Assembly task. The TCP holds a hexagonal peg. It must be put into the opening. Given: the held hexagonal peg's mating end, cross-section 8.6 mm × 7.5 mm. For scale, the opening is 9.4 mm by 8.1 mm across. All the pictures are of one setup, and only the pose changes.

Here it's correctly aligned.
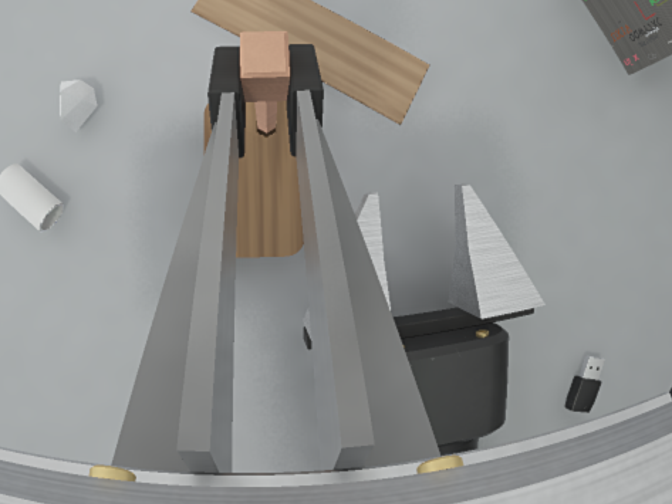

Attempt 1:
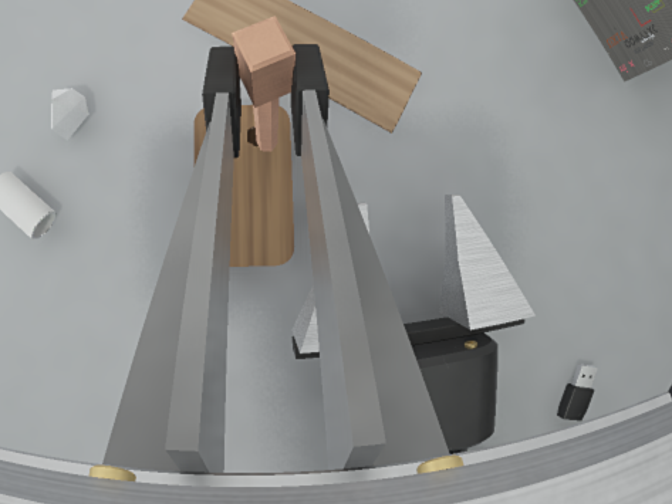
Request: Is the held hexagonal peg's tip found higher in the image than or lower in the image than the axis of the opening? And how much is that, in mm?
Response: 4.4 mm lower

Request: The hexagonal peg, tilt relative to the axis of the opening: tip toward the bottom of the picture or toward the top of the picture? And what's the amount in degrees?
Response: 8° down

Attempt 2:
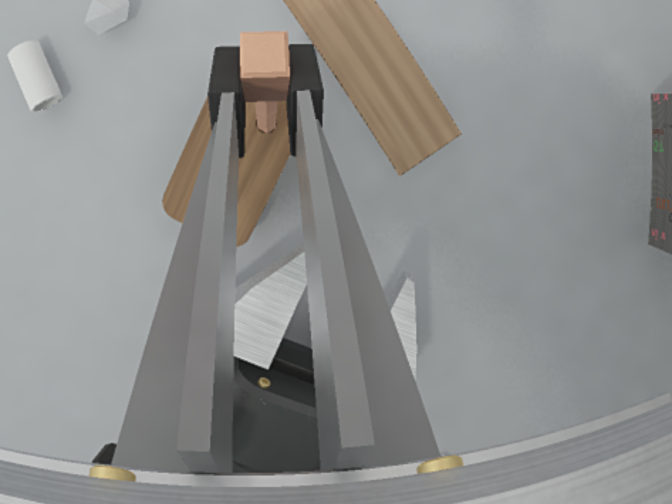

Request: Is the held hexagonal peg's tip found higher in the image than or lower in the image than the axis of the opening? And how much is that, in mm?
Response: 0.1 mm lower

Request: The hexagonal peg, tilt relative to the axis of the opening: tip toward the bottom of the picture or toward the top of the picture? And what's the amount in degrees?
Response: 13° down

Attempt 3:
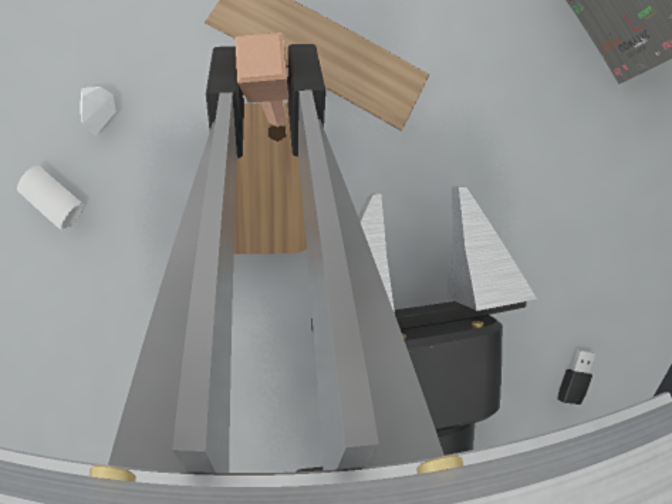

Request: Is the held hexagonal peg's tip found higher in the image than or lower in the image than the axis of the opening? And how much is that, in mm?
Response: 1.8 mm higher

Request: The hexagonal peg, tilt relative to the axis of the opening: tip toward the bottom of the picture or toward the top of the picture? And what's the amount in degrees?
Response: 3° up

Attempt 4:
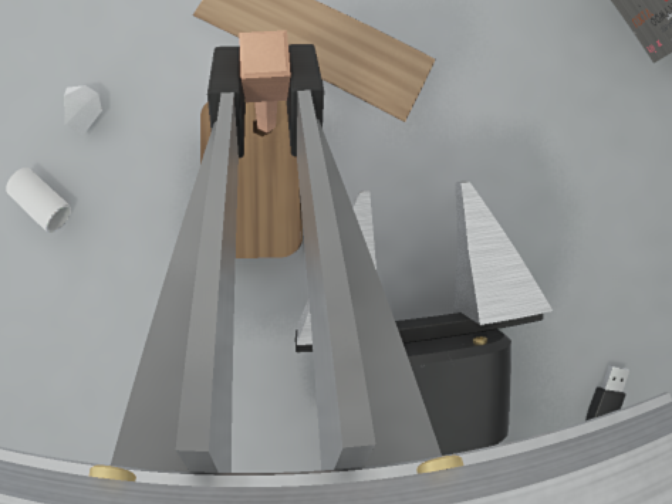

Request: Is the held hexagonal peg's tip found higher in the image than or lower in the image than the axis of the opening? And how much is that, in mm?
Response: 0.0 mm

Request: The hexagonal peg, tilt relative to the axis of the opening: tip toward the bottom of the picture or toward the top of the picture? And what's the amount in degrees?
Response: 1° up

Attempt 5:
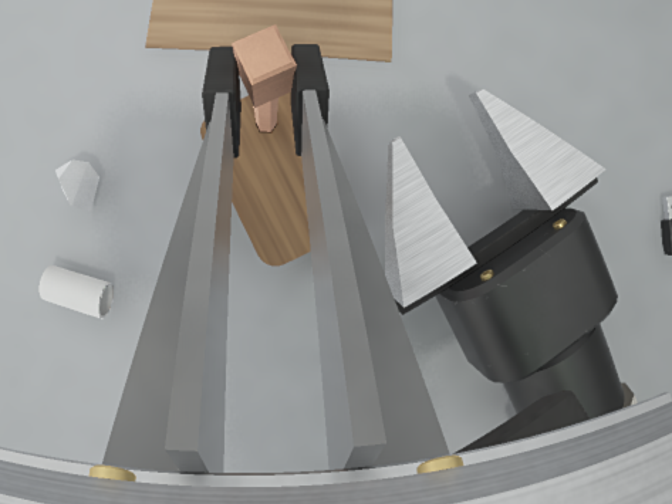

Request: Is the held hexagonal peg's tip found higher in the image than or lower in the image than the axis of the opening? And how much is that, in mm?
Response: 0.2 mm lower

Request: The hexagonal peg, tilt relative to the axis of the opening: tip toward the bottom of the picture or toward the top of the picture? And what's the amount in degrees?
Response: 2° down

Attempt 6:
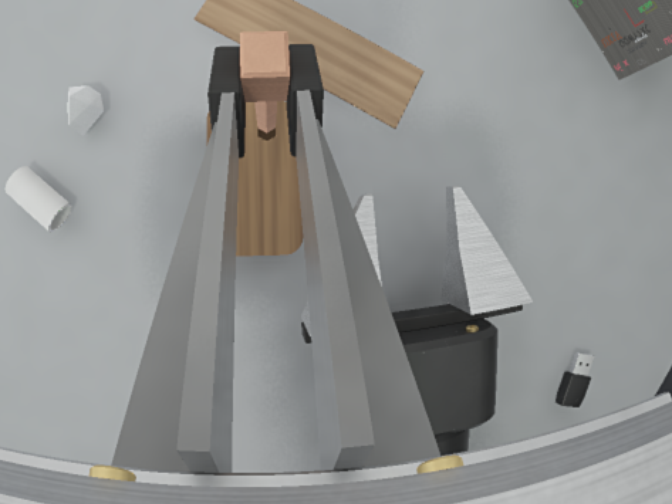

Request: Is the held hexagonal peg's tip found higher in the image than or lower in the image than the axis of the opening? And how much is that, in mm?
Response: 0.0 mm

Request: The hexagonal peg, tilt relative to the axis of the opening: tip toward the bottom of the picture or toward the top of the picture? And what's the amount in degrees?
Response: 0°

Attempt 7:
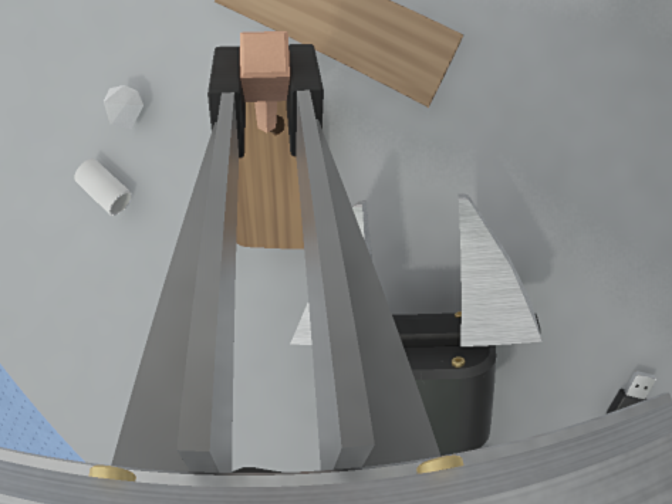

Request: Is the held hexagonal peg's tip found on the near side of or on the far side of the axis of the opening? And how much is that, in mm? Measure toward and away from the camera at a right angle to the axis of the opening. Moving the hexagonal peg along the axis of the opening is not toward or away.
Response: 0.9 mm to the near side

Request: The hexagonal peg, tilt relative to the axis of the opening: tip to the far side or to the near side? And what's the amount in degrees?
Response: 25° to the far side
